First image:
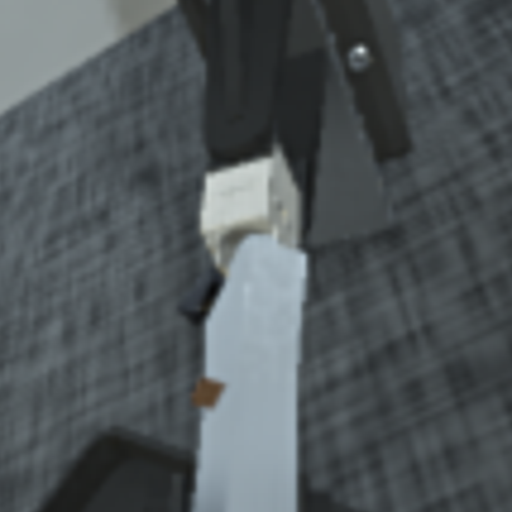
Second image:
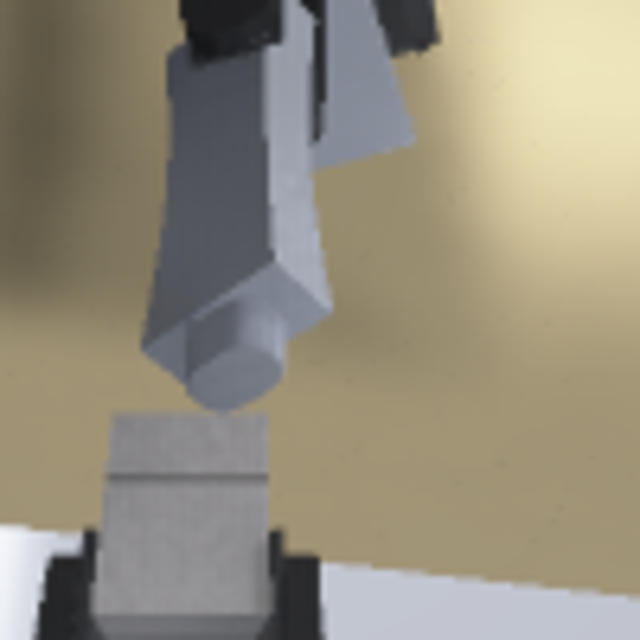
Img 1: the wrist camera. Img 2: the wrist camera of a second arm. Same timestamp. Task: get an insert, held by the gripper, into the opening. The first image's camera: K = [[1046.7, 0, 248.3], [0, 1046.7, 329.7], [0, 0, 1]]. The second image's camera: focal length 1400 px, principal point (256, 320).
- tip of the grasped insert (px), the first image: (257, 259)
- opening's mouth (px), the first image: (249, 256)
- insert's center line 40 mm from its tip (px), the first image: (243, 464)
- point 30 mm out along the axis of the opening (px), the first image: (239, 393)
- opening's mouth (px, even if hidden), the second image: (192, 451)
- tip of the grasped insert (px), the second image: (234, 380)
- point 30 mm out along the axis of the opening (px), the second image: (201, 251)
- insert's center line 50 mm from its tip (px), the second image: (238, 94)
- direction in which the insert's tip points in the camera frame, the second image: [0.00, 0.68, -0.74]
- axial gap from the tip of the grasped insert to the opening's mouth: 6.6 mm
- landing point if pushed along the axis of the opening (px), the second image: (233, 429)
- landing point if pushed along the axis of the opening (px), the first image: (259, 232)
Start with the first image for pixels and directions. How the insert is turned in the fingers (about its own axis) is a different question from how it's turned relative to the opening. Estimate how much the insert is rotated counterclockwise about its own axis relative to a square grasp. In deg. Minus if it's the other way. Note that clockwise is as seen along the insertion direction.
-22
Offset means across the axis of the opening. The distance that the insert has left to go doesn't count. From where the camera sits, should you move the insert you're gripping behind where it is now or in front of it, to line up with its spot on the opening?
Behind
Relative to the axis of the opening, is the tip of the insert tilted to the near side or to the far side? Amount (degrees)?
0 degrees
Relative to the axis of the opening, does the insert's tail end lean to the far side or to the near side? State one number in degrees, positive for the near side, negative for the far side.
0
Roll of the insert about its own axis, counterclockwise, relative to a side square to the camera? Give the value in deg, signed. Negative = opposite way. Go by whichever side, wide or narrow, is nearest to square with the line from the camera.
-18
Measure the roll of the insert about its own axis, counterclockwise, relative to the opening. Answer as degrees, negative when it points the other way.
-41
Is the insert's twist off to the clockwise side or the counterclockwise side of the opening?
clockwise
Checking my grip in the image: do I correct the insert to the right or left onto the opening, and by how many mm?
Left, 1.3 mm
